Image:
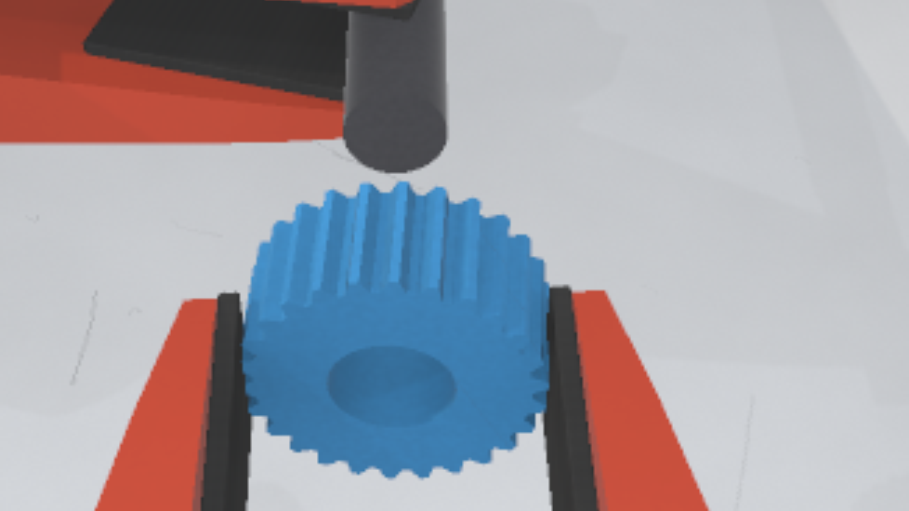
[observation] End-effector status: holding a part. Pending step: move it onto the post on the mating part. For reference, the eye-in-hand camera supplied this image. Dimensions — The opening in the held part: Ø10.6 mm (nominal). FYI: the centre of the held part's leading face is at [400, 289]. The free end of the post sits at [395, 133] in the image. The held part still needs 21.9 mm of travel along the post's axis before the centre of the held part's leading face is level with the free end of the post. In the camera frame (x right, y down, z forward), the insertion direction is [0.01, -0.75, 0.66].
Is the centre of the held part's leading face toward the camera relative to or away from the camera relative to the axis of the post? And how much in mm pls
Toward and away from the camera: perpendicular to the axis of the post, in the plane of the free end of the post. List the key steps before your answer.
Leading end at [400, 289], post at [395, 133]
Gap along the axis ≈ 21.9 mm
Pushed straight on, it lands at [402, 123]
Its miss has a component of 10.9 px toward the camera
Scale that way ≈ 8.09 px/mm
Offset = 10.9 / 8.09 = 1.3 mm
Final answer: toward, 1.3 mm

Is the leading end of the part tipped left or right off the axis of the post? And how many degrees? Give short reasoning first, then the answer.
Leading end at [400, 289]
10 mm back along its center line: [392, 379]
If it were straight, that would be at [399, 377]
The difference has a component of 7.1 px left
At about 12.26 px/mm, that's 7.1 / 12.26 = 0.6 mm
Its back end leans asin(0.6 / 10) = 3° that way, so its leading end points right
Final answer: right, 3°

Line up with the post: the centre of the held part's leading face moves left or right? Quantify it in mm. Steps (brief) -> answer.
Leading end at [400, 289], post at [395, 133]
Gap along the axis ≈ 21.9 mm
Pushed straight on, it lands at [402, 123]
Its miss has a component of 6.9 px right
Scale that way ≈ 10.47 px/mm
Offset = 6.9 / 10.47 = 0.7 mm
Final answer: left, 0.7 mm

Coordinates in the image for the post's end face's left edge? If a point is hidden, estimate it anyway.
[342, 133]

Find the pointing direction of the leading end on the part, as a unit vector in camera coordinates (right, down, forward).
[0.07, -0.77, 0.64]
